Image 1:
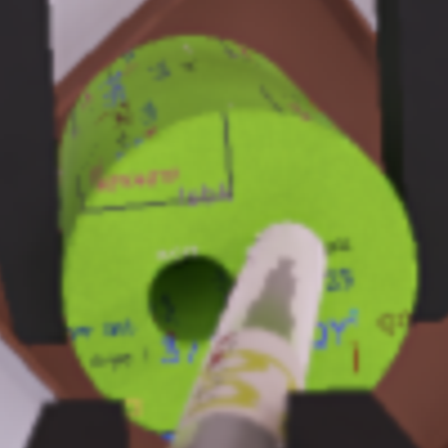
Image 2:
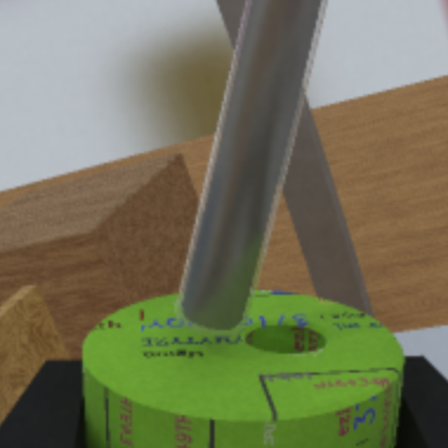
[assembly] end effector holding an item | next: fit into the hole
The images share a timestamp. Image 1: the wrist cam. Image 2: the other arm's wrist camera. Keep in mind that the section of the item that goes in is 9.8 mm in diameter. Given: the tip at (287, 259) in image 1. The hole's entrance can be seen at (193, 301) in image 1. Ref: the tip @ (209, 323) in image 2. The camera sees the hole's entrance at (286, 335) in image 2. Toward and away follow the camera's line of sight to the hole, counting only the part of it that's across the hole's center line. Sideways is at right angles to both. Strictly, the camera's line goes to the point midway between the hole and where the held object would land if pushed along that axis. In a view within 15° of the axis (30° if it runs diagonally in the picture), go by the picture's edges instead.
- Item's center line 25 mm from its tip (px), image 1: (271, 315)
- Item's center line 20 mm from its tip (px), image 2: (244, 181)
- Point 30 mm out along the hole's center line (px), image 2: (293, 127)
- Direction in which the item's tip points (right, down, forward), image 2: [-0.21, 0.94, 0.26]
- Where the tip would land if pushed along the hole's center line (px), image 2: (208, 353)
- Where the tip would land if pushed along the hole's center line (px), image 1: (282, 250)
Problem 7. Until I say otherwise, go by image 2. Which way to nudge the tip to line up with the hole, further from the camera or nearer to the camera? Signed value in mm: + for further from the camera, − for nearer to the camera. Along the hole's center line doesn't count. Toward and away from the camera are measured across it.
7
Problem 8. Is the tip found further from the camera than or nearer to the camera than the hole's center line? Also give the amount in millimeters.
7 mm nearer
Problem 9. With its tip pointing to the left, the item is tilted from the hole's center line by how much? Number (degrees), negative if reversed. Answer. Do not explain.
12
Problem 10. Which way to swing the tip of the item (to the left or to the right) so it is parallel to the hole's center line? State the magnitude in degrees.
12° right
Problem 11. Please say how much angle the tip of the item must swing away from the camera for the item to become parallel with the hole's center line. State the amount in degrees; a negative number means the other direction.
0
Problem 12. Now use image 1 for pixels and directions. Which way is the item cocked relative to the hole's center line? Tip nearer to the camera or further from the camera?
Further
